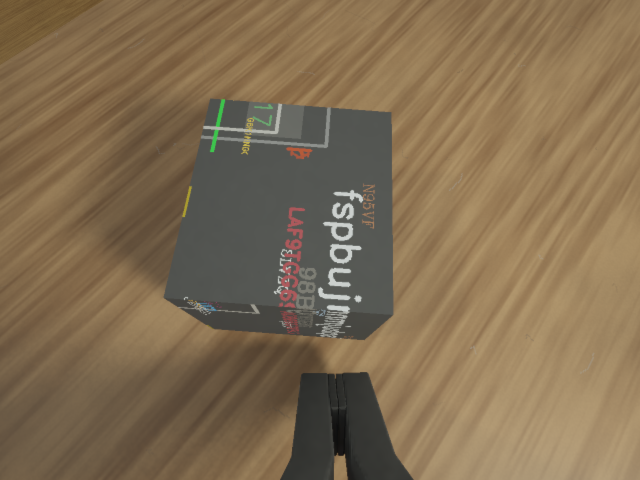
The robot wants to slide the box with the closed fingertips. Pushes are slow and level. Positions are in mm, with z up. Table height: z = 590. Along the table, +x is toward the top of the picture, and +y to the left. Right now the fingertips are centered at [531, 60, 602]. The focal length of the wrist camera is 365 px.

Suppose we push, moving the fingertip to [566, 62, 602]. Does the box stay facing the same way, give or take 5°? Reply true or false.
false
